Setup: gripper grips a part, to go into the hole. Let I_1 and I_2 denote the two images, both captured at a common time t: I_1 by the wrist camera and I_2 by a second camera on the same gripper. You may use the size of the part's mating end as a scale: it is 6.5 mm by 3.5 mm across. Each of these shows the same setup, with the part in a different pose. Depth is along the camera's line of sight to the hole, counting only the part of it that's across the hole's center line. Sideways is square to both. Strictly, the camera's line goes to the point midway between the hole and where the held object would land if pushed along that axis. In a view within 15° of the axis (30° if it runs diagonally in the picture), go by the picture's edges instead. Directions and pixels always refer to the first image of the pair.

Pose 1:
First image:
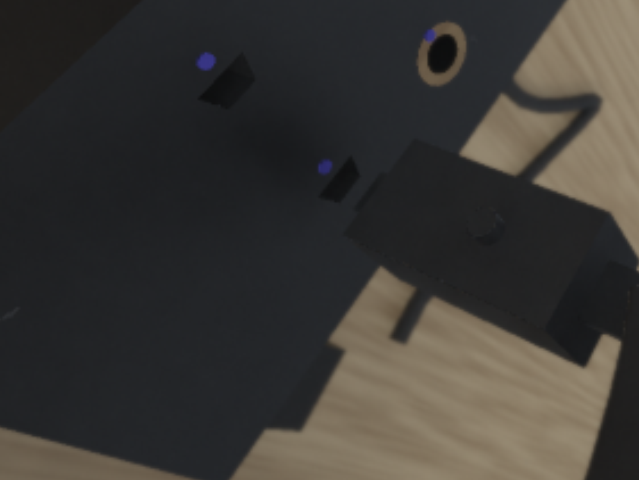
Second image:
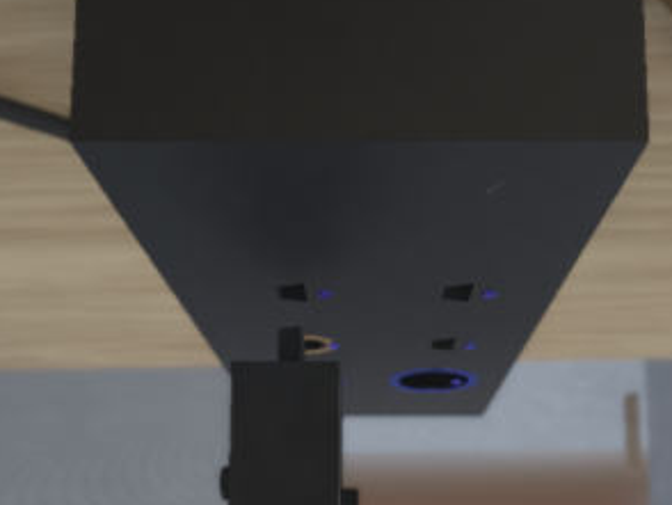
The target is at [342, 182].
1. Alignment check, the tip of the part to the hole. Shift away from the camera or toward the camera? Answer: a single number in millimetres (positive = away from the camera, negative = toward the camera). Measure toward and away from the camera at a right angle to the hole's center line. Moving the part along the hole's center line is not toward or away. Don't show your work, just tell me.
0.0

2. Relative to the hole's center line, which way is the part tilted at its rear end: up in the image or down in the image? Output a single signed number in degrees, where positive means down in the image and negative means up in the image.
0

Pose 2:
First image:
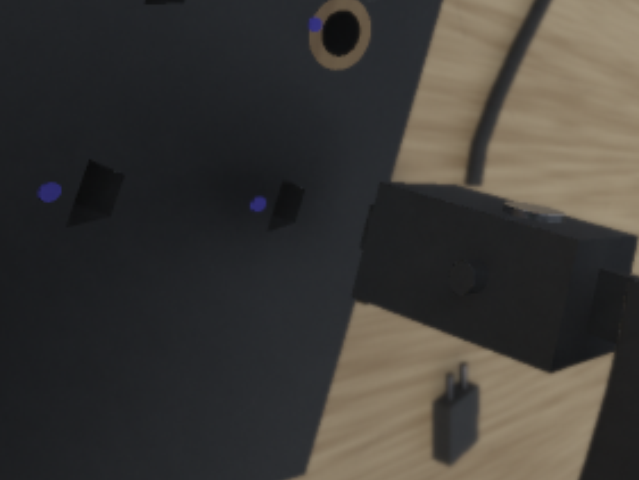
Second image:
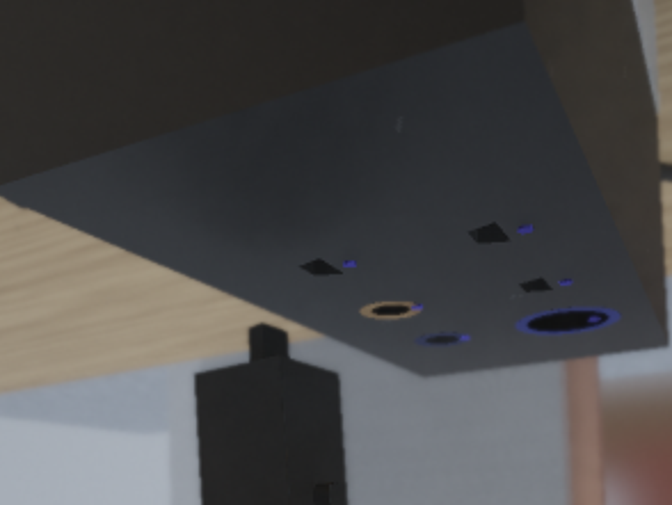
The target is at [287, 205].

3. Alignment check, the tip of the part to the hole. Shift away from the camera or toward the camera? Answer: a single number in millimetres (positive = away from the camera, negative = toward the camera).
-8.9

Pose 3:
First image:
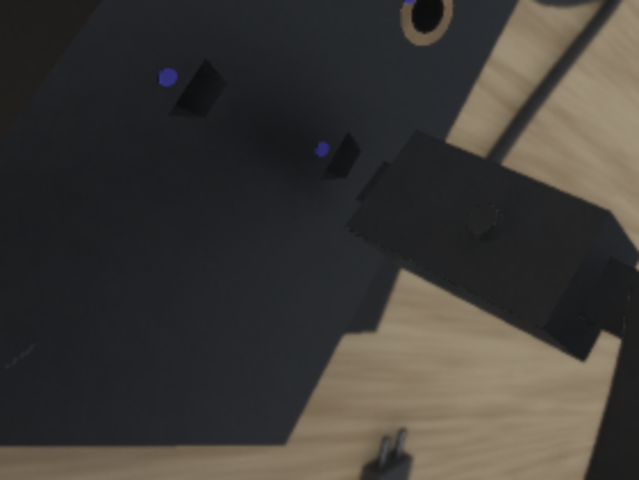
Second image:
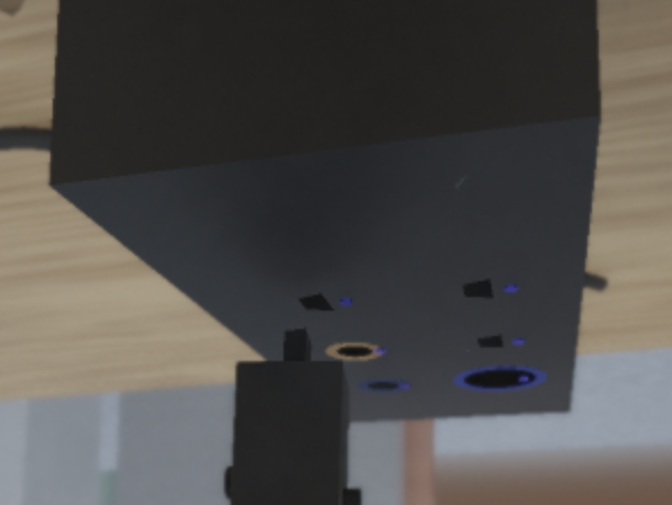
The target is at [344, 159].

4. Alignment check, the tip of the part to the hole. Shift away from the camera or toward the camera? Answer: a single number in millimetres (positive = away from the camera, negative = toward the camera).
-2.2

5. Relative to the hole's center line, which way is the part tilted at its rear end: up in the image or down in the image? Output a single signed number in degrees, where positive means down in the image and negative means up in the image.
2
